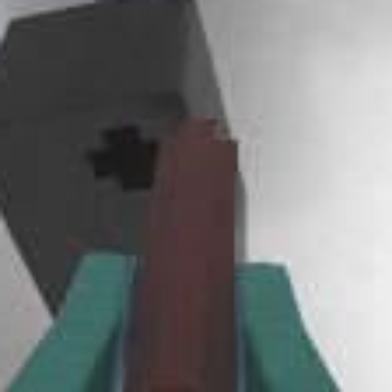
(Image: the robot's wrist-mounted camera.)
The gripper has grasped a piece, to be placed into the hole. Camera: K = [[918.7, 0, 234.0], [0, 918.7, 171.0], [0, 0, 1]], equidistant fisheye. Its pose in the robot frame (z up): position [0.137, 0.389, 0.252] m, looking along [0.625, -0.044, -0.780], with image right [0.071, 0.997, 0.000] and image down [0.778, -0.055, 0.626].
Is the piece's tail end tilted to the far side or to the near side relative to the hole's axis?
Near side
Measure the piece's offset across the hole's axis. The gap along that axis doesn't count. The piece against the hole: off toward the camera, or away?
toward the camera
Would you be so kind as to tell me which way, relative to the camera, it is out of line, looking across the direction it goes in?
Toward the camera
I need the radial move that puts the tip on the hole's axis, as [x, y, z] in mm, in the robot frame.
[7.9, -17.6, 0.0]
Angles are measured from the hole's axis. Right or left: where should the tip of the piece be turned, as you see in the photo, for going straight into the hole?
left
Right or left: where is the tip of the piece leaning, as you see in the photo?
right
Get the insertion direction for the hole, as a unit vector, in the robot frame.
[0.00, 0.00, -1.00]
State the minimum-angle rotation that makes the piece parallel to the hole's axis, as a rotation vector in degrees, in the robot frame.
[-1, 3, 0]
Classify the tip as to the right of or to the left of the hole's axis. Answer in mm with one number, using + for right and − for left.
+15.7
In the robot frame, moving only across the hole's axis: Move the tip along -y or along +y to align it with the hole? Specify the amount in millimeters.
-y, 17.6 mm
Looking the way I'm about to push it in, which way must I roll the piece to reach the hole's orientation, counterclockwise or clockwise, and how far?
Counterclockwise, 16.1°.
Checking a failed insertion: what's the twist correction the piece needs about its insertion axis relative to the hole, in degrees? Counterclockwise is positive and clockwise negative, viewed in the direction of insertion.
16.1°
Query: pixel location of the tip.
(198, 149)
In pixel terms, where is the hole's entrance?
(129, 159)
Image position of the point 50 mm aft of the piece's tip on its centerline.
(184, 305)
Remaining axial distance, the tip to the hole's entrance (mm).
8.3 mm
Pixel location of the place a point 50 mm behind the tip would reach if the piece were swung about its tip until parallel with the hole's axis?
(190, 317)
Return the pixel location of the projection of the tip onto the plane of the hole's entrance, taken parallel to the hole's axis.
(199, 127)
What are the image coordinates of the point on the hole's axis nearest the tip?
(125, 181)
